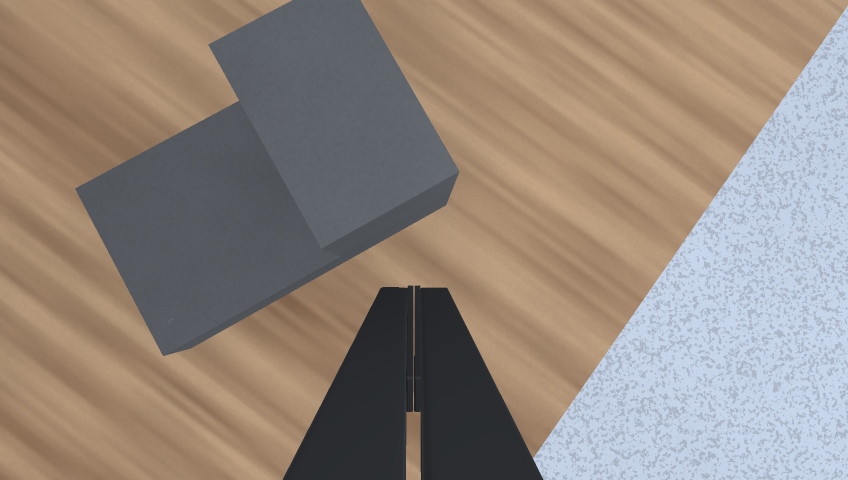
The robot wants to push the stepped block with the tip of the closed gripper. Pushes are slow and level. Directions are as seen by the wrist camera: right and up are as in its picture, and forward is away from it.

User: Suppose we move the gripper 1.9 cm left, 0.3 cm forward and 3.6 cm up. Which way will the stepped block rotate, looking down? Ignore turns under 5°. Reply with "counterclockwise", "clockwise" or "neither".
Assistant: counterclockwise

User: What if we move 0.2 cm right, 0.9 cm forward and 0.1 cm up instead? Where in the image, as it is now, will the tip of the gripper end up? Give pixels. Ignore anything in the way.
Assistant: [422, 293]

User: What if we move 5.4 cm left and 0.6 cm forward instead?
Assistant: [213, 299]
